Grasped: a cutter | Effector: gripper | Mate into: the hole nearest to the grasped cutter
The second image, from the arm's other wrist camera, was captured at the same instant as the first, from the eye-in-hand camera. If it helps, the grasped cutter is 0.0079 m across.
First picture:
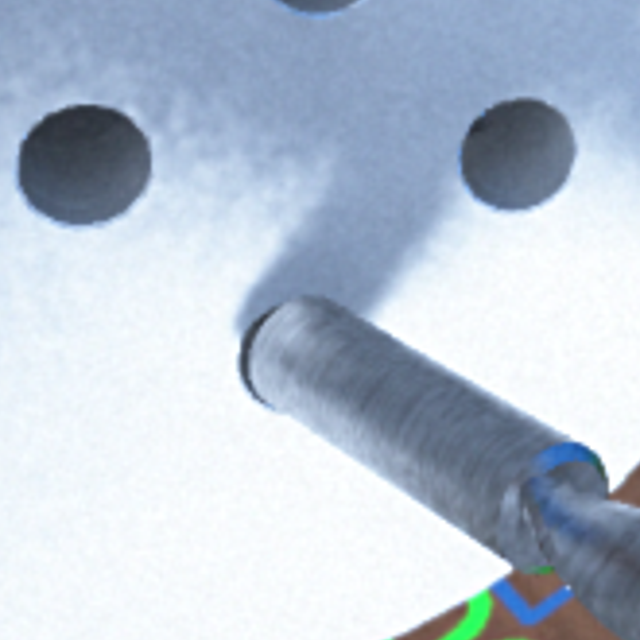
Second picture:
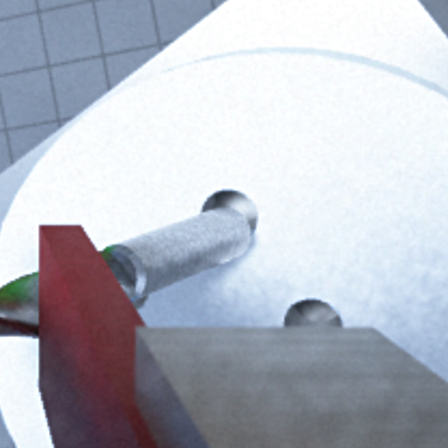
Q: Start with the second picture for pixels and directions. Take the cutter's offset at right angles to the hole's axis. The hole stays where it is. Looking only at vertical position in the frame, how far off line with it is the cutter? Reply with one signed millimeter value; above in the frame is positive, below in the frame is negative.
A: -2 mm
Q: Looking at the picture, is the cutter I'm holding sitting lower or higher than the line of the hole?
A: lower
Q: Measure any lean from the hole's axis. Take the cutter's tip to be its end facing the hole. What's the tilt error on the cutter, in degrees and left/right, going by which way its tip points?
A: 21.3° right
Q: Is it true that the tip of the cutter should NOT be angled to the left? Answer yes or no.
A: no
